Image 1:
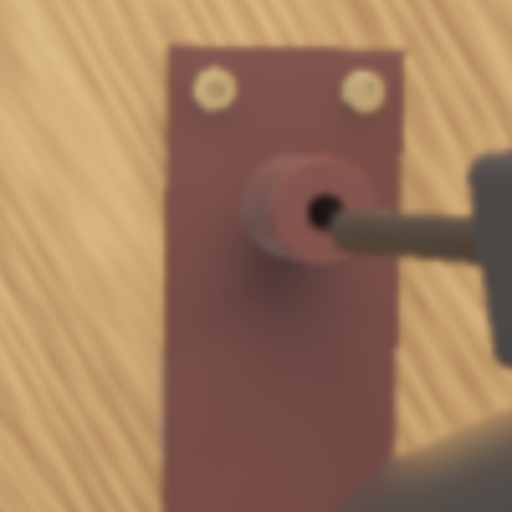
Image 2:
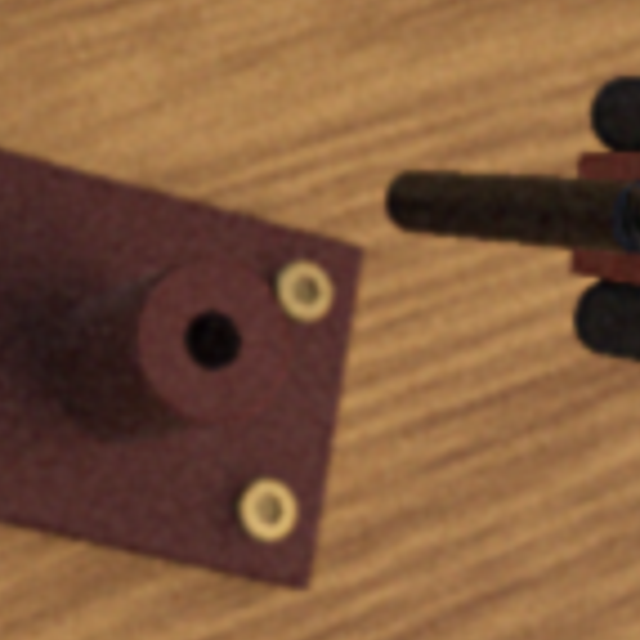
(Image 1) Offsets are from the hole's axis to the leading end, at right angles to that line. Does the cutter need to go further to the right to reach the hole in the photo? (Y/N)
Y
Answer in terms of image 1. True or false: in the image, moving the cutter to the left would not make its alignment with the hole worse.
False
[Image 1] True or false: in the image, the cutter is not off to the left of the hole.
False
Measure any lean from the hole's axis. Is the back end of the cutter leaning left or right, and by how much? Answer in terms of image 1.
Right, 12°
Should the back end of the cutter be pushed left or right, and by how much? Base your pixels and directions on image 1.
Left, 12°
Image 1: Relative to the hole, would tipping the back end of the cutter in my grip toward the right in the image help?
No
